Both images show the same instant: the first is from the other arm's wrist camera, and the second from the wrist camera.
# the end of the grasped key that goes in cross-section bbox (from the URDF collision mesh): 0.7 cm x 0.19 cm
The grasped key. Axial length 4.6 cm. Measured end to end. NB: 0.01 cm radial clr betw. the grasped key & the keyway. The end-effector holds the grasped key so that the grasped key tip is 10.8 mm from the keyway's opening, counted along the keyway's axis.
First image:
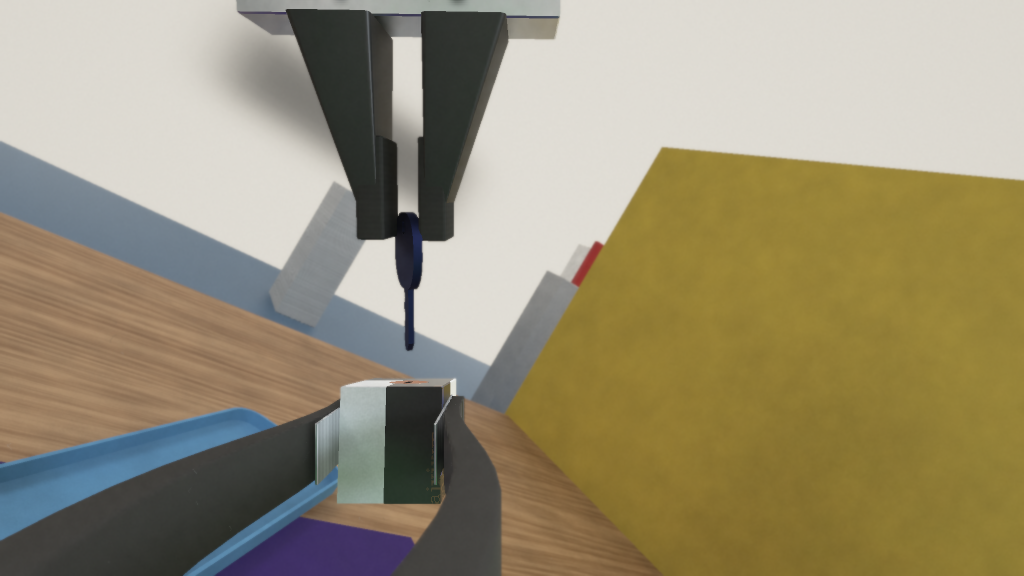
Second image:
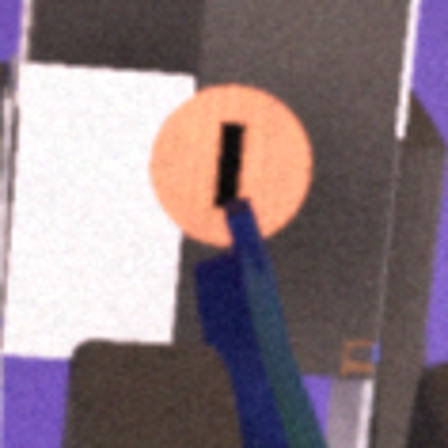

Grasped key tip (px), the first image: [409, 349]
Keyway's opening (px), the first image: [409, 382]
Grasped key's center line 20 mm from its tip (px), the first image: [408, 291]
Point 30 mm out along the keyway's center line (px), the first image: [410, 293]
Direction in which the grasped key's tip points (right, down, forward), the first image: [-0.02, 0.99, 0.16]
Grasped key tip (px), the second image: [241, 211]
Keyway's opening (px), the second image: [229, 166]
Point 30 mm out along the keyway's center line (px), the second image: [270, 251]
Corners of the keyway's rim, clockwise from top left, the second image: [220, 120], [246, 122], [238, 210], [212, 208]
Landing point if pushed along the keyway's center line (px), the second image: [228, 183]
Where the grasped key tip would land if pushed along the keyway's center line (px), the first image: [408, 382]
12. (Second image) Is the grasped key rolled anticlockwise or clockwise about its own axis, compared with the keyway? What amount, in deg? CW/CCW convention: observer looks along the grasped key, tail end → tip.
26° anticlockwise
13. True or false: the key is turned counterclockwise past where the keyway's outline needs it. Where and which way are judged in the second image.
True
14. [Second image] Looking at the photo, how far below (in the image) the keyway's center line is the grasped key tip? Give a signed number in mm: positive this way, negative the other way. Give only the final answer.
1.4
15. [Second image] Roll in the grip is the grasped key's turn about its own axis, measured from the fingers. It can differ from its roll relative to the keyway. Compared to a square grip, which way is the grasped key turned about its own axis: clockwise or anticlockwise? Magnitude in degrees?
26° anticlockwise
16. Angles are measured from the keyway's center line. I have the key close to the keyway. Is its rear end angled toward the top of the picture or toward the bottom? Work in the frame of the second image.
Bottom
